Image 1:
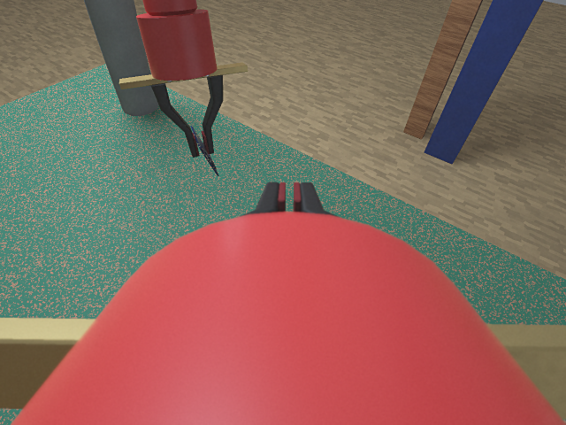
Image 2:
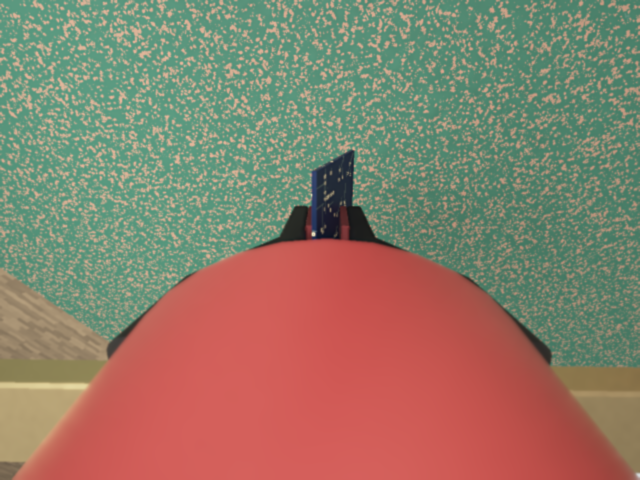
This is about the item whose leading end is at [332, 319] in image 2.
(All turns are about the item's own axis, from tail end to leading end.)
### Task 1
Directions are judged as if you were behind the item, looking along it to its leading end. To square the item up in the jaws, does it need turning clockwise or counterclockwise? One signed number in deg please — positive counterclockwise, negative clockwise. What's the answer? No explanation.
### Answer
20

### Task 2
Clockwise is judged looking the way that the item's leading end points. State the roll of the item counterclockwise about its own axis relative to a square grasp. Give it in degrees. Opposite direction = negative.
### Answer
-20

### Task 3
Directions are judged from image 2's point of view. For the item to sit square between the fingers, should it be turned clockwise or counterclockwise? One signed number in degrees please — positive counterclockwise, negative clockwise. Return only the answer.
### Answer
20
